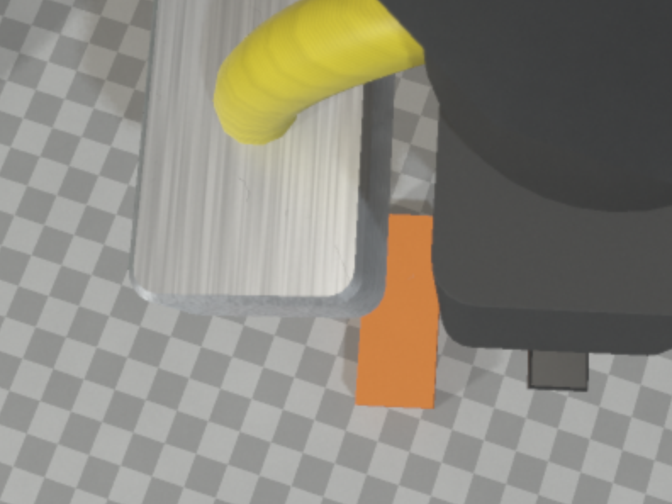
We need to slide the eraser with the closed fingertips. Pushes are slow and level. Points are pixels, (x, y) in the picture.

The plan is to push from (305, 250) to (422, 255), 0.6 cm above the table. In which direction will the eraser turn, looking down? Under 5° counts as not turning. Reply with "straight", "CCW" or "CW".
CW
